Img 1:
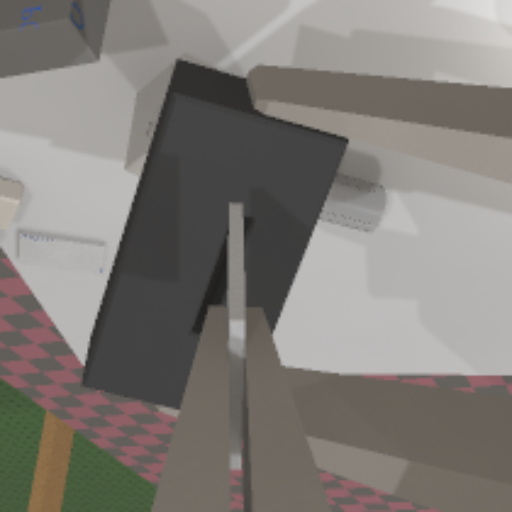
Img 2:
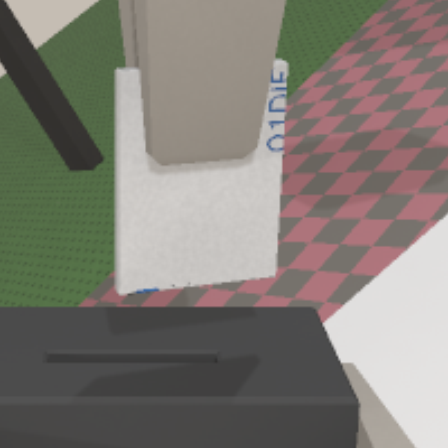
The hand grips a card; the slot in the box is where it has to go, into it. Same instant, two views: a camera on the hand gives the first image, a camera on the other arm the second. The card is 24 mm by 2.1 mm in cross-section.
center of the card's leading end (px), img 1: (234, 269)
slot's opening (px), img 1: (220, 278)
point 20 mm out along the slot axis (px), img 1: (220, 348)
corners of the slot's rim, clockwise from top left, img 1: (233, 215), (251, 220), (208, 338), (191, 333)
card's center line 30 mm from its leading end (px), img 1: (235, 388)
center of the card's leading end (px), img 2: (196, 283)
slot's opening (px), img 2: (132, 356)
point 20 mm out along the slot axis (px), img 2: (133, 229)
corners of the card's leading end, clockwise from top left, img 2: (115, 290), (269, 272), (275, 277), (119, 296)
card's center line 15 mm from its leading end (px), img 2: (199, 185)
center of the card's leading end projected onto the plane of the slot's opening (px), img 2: (194, 354)
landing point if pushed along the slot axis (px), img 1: (233, 233)

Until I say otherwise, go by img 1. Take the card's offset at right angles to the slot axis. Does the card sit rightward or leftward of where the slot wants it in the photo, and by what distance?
Rightward, 2.2 mm

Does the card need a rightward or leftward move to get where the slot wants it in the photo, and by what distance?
Leftward, 2.2 mm

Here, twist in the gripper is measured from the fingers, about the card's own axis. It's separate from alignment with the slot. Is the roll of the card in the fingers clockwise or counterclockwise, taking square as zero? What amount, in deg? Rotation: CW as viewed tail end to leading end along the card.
0 deg

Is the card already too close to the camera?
Yes

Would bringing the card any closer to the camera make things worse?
Yes

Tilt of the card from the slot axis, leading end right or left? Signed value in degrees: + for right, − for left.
0

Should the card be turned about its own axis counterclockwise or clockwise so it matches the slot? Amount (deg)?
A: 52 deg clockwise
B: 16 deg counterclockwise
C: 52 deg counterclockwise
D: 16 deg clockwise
D

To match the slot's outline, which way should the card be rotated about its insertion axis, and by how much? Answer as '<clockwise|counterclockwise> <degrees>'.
clockwise 16

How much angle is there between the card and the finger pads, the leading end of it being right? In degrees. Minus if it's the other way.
0

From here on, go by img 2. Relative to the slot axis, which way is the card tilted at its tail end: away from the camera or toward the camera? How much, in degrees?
0 deg
